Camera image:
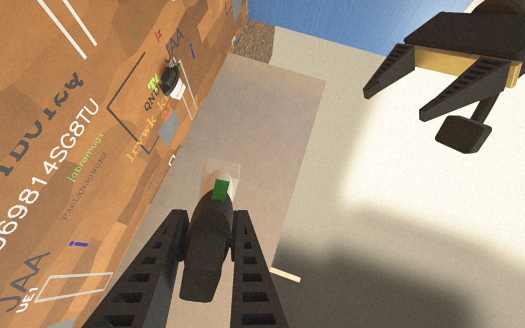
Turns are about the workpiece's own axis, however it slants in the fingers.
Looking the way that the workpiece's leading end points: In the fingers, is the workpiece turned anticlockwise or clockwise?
clockwise
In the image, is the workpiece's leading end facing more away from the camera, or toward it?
away
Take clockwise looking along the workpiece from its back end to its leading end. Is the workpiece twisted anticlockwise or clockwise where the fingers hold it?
clockwise
